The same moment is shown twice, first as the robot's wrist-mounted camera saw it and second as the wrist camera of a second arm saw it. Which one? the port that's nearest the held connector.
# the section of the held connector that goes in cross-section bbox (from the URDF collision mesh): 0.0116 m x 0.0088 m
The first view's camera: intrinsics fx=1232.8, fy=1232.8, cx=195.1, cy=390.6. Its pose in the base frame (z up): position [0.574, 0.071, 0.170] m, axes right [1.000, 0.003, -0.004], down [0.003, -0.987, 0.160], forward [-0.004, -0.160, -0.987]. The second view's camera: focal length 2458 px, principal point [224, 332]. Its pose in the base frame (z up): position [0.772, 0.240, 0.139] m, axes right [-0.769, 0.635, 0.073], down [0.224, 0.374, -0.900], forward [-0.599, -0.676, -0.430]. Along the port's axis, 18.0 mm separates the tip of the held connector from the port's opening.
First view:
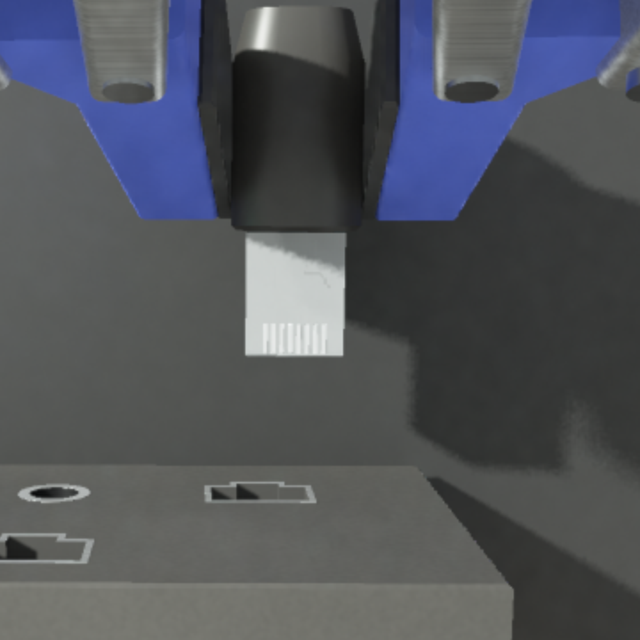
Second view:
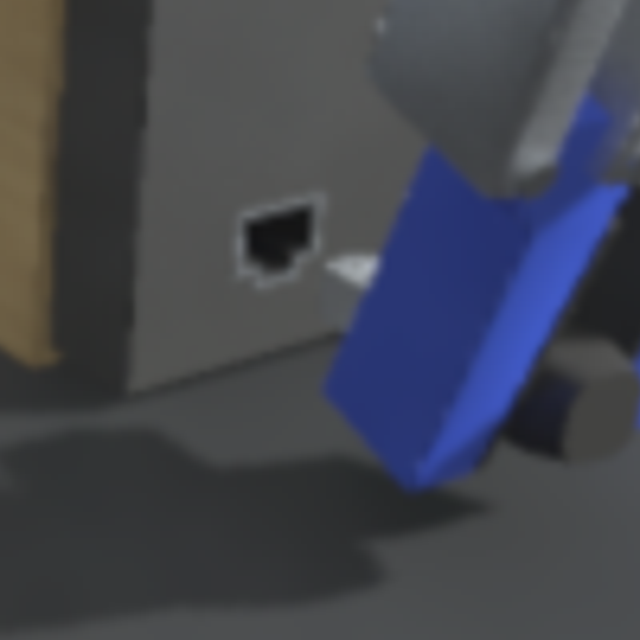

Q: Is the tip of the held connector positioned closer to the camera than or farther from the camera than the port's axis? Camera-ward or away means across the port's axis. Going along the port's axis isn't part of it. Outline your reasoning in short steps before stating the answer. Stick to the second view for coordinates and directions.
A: The second view: leading end at [354, 282], port at [279, 235]
The first view: leading end at [294, 353], port at [259, 493]
Let g be the gap along the axis, d the offset away from the second view's camera, and s the offset downward in the second view
s ≈ 0.8 mm
In the second view it looks 10.4 mm out along the axis: 0.74 g + 0.68 d = 10.4
In the first view it looks 4.0 mm across the axis (right is positive): -0.87 d + 0.49 s = 4.0
Solving: g = 17.9 mm, d = -4.1 mm
Answer: closer
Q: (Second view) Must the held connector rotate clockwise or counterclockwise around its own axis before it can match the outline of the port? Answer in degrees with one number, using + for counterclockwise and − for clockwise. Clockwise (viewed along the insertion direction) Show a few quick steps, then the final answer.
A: Across its leading end, its midline runs from [348, 316] to [359, 248]
Matched to the port, that would run from [350, 316] to [357, 248]
So it's rolled about 4° clockwise
Answer: 4
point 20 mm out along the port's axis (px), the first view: [261, 335]
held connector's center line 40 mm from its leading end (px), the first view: [299, 14]
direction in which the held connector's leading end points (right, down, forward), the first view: [0.00, 0.99, 0.16]
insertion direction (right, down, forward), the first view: [0.00, 0.99, 0.16]
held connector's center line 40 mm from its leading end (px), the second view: [604, 417]
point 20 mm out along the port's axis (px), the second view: [388, 293]
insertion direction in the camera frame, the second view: [-0.64, -0.37, 0.68]
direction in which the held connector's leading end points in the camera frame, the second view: [-0.64, -0.37, 0.68]
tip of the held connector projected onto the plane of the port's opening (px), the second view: [256, 229]
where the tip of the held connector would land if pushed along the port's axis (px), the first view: [291, 497]
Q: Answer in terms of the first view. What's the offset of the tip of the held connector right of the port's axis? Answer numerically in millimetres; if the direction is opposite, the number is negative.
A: 4.1
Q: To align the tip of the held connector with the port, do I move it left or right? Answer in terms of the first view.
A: left
